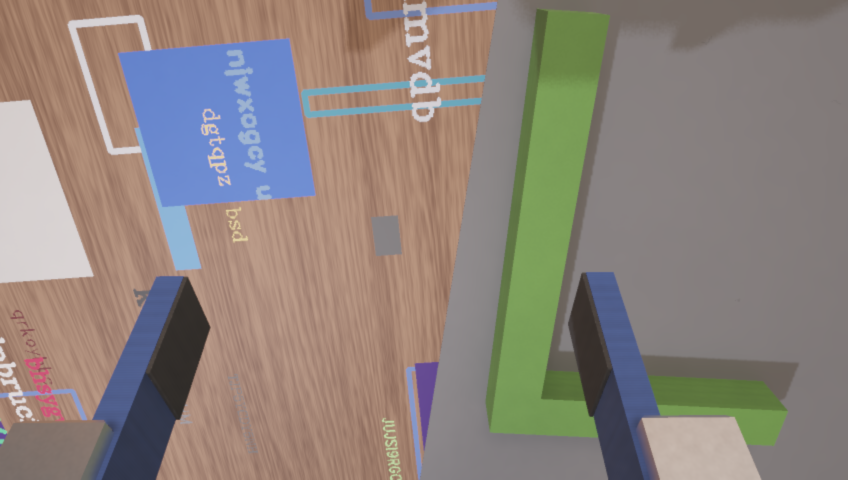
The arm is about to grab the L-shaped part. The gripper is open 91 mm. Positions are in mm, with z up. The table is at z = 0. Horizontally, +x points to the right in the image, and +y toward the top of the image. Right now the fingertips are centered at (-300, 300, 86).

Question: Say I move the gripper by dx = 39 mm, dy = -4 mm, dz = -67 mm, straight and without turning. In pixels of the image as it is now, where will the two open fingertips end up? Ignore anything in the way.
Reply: (379, 214) and (637, 211)

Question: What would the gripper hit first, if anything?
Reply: Nothing

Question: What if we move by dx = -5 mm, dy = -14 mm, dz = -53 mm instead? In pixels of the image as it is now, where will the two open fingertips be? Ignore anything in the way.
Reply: (248, 257) and (516, 254)

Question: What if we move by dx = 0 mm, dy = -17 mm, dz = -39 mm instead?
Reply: (252, 286) and (539, 284)

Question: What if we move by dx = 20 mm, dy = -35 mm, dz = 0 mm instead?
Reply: (294, 415) and (633, 412)
